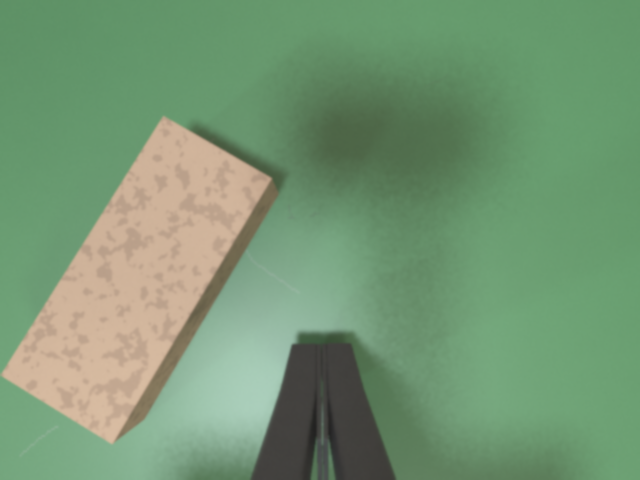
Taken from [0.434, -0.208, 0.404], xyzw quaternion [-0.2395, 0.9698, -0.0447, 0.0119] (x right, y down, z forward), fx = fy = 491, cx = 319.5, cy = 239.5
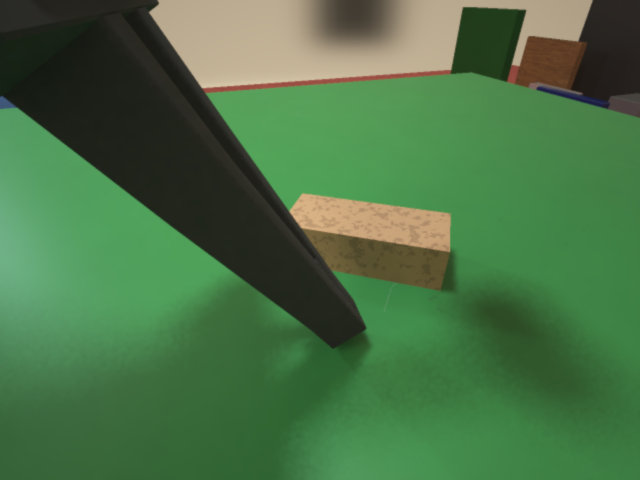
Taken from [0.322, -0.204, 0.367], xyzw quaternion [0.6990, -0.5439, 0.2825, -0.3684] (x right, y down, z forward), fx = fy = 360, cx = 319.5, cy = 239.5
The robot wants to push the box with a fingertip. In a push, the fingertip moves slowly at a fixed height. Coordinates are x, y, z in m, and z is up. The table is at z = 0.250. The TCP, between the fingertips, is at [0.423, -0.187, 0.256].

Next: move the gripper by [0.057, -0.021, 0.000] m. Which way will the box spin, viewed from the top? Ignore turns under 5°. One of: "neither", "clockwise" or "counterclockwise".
counterclockwise
